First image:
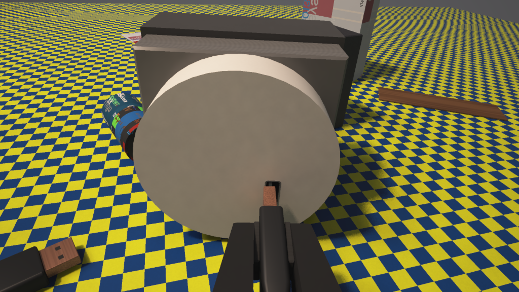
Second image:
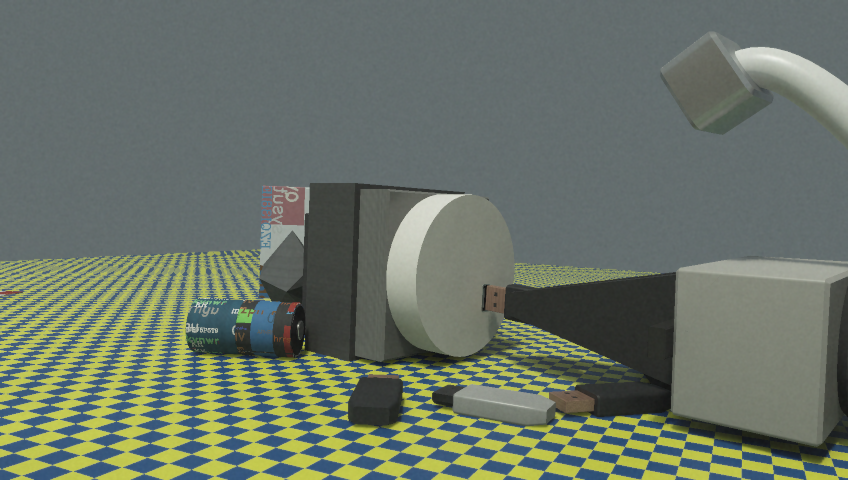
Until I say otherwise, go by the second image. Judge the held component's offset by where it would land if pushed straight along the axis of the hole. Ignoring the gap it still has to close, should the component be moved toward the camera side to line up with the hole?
No
